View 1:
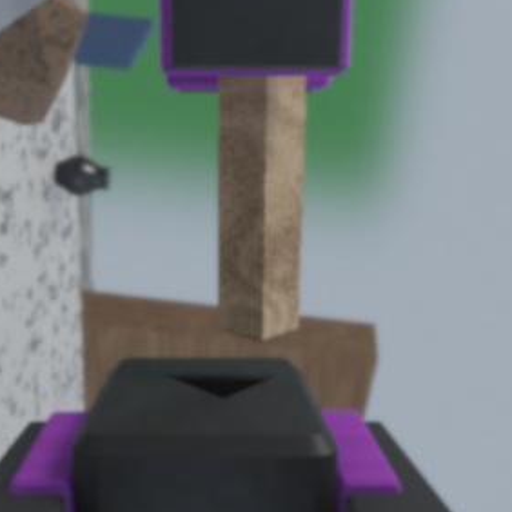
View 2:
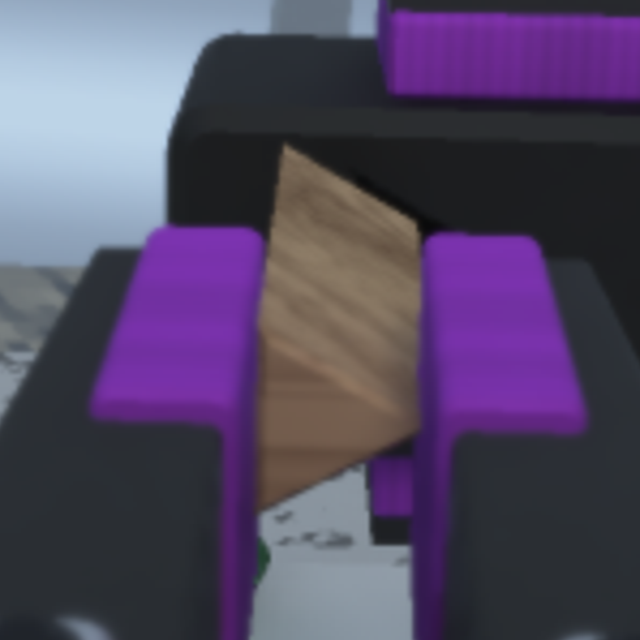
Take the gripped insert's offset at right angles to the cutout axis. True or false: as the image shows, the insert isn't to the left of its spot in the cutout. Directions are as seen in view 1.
True
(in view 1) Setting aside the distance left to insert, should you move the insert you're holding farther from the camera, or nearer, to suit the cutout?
Nearer
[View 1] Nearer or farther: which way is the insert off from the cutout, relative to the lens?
Farther
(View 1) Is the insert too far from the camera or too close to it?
Too far from the camera, by 6.5 mm.
